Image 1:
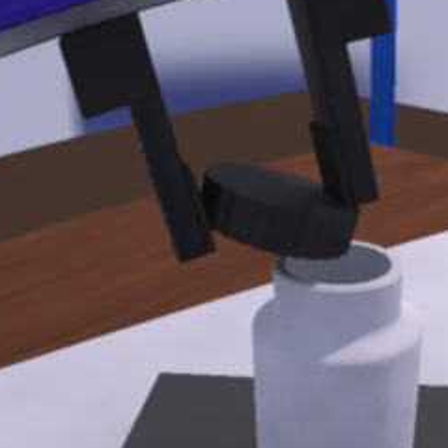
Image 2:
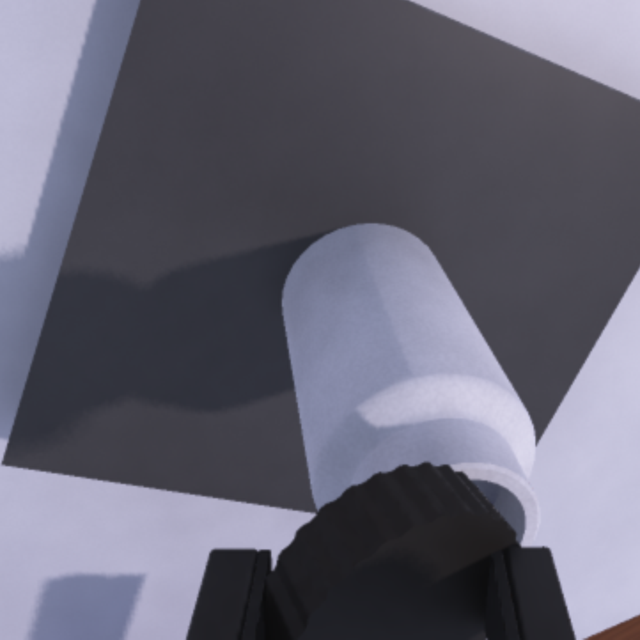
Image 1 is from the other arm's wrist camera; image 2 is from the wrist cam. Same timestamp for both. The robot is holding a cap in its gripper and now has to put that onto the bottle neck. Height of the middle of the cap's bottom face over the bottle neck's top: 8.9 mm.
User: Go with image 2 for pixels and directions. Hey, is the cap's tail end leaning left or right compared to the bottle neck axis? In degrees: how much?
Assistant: right, 16°
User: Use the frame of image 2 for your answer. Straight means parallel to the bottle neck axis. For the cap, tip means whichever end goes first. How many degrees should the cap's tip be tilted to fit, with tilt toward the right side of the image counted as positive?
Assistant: 16°
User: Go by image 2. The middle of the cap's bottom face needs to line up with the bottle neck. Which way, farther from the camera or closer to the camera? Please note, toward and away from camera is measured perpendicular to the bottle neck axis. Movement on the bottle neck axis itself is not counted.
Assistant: farther
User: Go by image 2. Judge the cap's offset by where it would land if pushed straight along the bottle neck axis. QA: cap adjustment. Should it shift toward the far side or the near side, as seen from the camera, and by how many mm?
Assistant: Far side, 11 mm
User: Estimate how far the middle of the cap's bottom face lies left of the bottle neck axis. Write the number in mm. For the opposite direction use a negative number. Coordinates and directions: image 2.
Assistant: 14
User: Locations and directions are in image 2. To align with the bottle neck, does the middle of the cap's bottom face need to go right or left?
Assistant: right
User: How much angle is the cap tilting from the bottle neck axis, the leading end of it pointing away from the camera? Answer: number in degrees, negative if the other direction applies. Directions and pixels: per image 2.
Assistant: -5
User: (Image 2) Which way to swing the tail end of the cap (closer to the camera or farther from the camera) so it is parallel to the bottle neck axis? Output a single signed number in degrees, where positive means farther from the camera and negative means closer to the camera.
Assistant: -5
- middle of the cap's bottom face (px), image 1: (272, 228)
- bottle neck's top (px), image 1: (338, 262)
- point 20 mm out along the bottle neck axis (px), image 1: (339, 189)
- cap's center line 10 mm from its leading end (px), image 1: (282, 192)
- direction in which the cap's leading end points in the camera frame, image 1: [-0.26, 0.86, 0.43]
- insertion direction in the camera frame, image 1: [0.02, 0.86, 0.50]
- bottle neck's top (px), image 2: (452, 539)
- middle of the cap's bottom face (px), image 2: (378, 567)
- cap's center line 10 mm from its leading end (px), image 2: (409, 618)
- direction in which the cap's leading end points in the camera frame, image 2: [-0.48, -0.38, 0.79]
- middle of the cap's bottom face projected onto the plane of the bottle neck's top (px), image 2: (367, 524)
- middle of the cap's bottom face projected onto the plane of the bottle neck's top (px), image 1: (273, 259)
